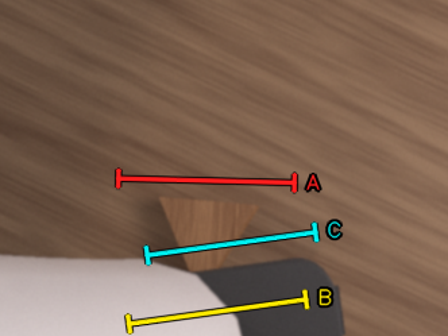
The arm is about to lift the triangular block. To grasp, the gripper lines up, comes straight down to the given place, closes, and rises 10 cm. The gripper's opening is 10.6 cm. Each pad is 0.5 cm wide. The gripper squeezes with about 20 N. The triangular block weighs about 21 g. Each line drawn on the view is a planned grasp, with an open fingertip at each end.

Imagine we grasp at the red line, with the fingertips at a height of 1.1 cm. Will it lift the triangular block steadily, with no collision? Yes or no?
No
